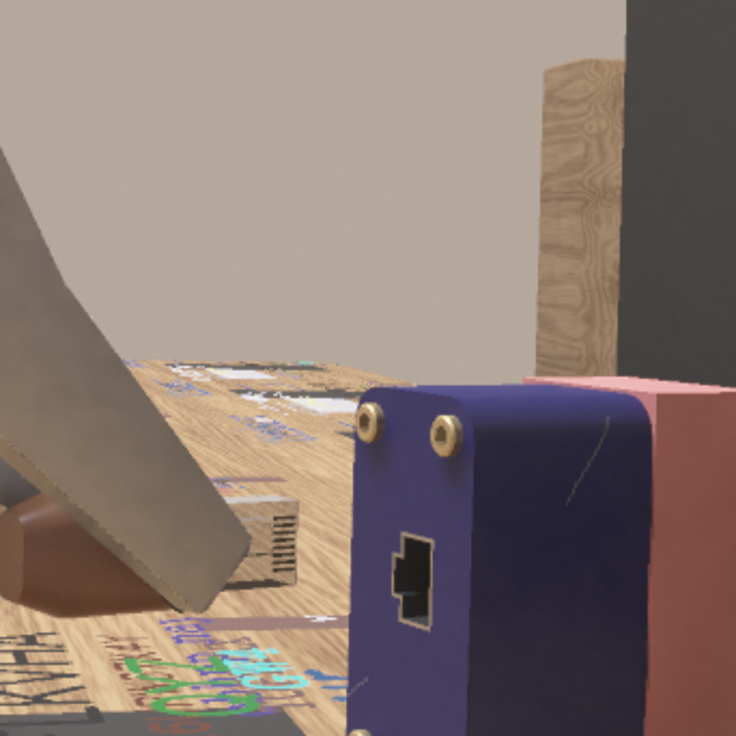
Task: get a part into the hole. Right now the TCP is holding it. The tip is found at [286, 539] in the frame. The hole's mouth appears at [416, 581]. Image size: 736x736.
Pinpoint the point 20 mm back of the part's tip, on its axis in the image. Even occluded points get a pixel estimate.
[154, 547]

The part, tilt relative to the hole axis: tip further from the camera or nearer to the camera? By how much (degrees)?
0.0°

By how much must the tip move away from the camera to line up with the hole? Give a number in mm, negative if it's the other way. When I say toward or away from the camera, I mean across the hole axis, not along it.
1.5

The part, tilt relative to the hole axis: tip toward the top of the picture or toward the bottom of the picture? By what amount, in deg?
0.0°

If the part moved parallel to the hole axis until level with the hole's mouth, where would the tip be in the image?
[418, 531]

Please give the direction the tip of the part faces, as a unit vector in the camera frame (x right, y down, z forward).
[0.86, 0.03, 0.51]

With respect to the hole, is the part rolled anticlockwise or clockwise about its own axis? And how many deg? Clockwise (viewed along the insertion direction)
1.4° anticlockwise

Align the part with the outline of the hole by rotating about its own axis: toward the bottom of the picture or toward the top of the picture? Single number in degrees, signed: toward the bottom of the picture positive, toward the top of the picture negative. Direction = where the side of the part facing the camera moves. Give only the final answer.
1.4
